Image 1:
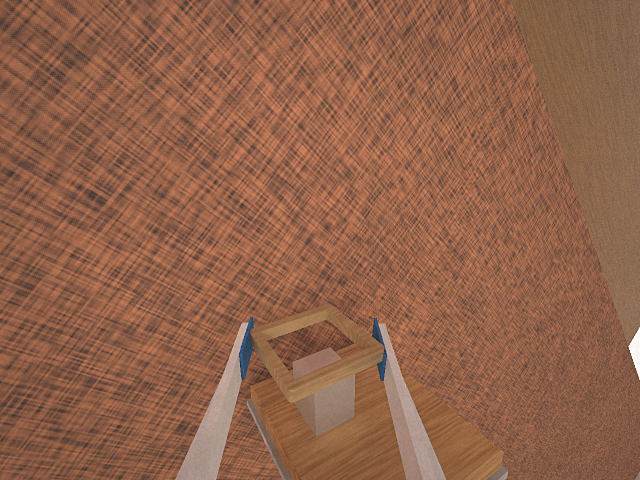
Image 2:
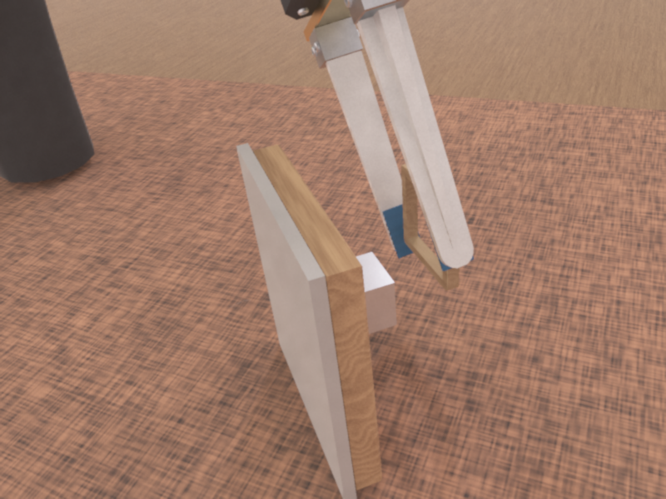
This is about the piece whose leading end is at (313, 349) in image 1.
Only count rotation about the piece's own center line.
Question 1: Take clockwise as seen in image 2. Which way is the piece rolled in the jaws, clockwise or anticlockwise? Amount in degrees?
30° clockwise
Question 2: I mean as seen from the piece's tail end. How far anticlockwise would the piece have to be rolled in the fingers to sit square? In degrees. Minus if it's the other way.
-30
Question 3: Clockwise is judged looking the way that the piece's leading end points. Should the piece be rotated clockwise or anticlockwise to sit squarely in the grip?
clockwise
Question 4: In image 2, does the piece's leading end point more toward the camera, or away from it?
toward
